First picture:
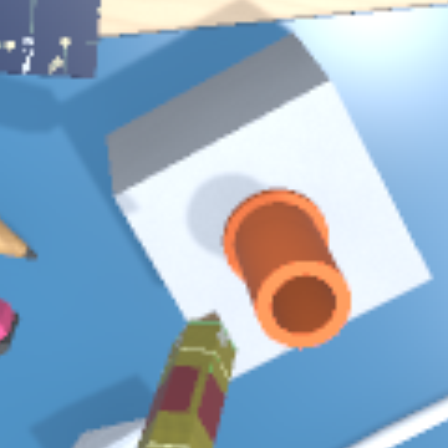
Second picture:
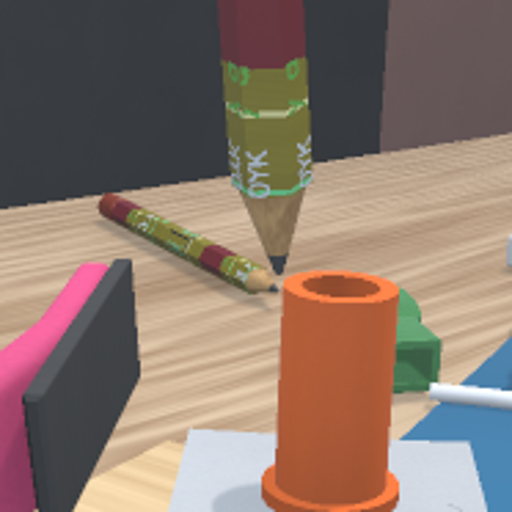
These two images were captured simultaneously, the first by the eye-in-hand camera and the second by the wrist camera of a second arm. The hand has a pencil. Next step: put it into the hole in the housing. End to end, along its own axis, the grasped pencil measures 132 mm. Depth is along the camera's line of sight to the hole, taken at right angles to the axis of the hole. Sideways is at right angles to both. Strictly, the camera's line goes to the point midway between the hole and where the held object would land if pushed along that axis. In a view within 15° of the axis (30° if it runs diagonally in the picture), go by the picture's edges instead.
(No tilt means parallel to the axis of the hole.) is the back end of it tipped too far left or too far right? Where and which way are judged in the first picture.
left
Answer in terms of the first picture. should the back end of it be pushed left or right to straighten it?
right
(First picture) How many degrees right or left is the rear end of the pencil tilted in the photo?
12° left.
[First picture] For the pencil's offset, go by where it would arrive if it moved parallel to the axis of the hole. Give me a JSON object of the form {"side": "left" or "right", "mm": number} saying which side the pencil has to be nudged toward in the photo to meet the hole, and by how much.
{"side": "right", "mm": 15.2}
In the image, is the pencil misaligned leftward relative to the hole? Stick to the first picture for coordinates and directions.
Yes
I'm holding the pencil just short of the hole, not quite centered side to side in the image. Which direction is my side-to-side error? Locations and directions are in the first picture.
Leftward.
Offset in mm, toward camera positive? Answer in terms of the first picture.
6.4 mm
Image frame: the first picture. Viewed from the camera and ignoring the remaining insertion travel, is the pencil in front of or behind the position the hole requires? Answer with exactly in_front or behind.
in_front
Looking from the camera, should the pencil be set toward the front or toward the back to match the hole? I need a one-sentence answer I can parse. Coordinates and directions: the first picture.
It should be set toward the back.
